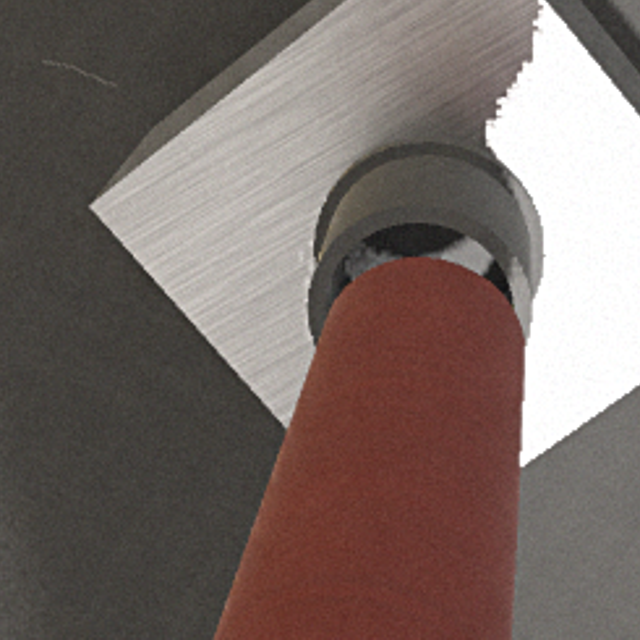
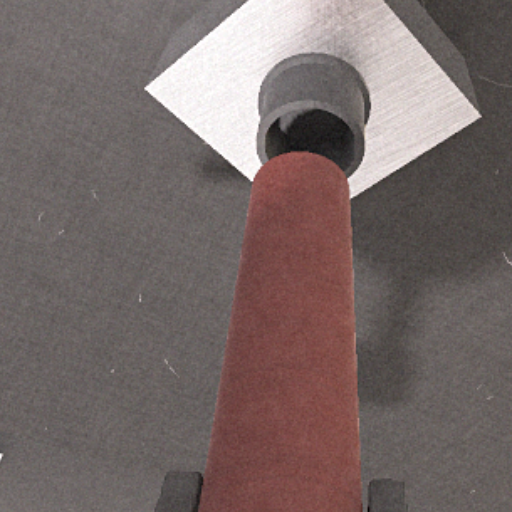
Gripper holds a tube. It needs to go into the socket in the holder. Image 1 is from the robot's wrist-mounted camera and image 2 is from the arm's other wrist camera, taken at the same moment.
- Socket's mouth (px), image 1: (419,312)
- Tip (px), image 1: (423,352)
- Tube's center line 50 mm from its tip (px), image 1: (371,614)
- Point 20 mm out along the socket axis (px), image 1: (408,382)
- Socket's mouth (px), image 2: (310,146)
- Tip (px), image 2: (300,191)
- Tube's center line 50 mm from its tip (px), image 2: (291,351)
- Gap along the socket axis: 16.7 mm
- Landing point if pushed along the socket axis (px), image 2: (304,153)
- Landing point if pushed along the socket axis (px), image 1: (431,296)

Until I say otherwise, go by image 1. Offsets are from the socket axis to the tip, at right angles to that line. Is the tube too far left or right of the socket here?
right

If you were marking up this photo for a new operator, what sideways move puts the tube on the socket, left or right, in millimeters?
Left, 1.3 mm

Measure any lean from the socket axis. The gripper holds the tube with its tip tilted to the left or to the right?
The tip is tilted to the right.

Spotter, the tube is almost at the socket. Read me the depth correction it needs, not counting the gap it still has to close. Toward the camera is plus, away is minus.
-2.5 mm

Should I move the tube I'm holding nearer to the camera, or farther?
I should move it farther.

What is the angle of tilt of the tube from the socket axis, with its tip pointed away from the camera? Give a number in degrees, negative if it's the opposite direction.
-1.4

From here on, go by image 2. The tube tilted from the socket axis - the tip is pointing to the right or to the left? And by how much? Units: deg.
Left, 1.5°

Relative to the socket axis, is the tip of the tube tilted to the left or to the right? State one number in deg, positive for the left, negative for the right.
1.5
